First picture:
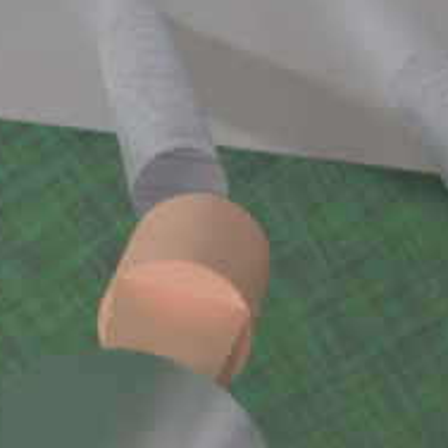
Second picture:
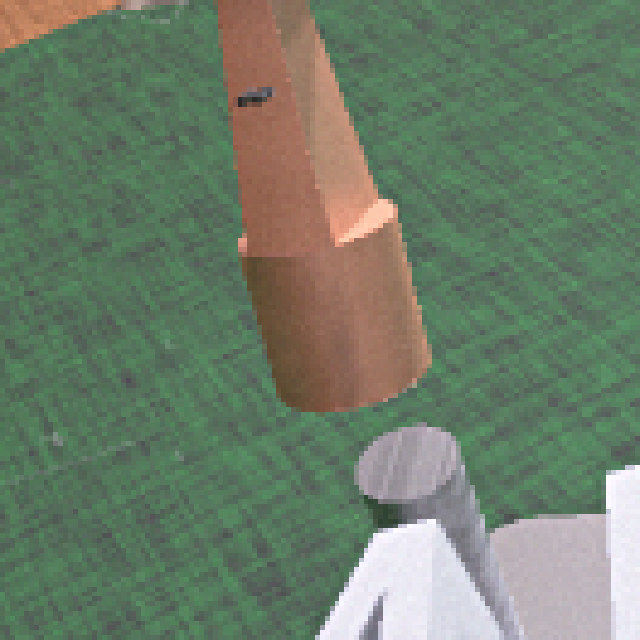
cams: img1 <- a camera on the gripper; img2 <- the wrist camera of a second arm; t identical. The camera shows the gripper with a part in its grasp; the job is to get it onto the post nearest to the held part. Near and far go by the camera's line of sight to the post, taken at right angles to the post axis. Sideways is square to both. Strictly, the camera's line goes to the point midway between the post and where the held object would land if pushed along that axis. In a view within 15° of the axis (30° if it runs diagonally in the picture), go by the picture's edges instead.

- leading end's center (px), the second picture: (354, 378)
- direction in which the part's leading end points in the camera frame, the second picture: [0.18, 0.90, 0.40]
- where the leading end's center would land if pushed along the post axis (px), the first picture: (183, 207)
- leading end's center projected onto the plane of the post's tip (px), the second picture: (390, 469)
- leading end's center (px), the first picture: (199, 259)
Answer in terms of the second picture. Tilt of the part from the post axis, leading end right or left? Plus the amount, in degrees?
left, 6 degrees
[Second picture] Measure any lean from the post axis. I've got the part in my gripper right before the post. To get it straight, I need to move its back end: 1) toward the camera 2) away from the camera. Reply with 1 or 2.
1
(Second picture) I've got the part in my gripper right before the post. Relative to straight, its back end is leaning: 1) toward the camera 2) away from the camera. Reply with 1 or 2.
2
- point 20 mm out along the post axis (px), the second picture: (351, 315)
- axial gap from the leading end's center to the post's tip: 13 mm
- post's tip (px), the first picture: (180, 193)
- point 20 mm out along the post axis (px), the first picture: (204, 277)
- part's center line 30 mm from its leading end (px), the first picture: (146, 409)
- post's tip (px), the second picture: (406, 462)
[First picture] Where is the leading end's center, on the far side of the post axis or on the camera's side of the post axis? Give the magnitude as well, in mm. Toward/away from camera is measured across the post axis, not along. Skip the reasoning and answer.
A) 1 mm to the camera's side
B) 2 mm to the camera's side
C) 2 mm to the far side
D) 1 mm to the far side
C
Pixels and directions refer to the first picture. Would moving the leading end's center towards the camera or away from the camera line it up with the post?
towards
